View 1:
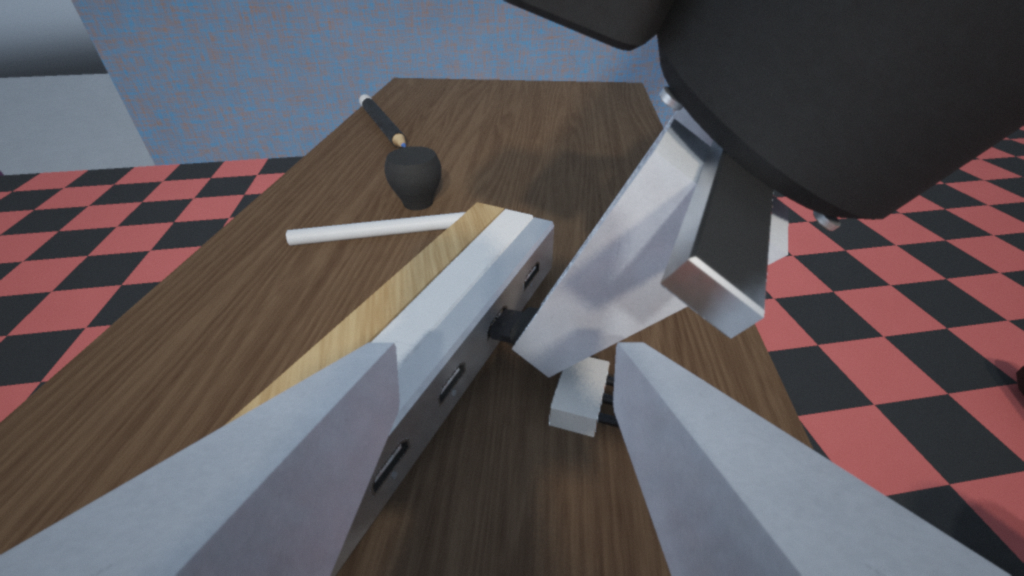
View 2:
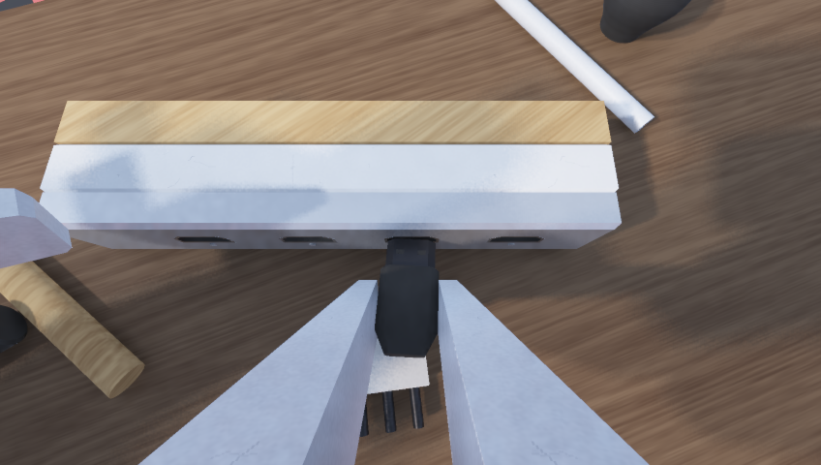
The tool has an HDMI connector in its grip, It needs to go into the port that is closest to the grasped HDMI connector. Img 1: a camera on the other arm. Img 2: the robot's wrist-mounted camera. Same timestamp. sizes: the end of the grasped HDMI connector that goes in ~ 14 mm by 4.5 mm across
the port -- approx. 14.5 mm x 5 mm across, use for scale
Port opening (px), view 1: (497, 321)
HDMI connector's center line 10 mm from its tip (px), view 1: (523, 326)
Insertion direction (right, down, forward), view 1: [-0.90, -0.26, 0.34]
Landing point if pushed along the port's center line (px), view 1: (497, 321)
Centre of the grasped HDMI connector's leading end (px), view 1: (499, 321)
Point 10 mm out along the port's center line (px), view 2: (411, 273)
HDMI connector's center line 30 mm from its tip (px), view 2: (405, 347)
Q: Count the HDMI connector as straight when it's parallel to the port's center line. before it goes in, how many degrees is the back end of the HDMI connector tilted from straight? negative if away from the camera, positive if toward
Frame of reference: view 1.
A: +11°
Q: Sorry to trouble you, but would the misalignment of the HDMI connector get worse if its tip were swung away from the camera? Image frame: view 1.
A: Yes
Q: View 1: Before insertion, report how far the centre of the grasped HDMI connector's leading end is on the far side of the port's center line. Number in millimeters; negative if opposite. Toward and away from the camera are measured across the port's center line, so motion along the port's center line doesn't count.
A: 0.1
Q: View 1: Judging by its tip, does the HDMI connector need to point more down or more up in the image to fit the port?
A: up
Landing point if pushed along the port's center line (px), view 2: (411, 239)
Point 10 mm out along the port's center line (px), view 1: (522, 329)
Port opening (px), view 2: (411, 239)
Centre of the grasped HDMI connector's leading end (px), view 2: (411, 242)
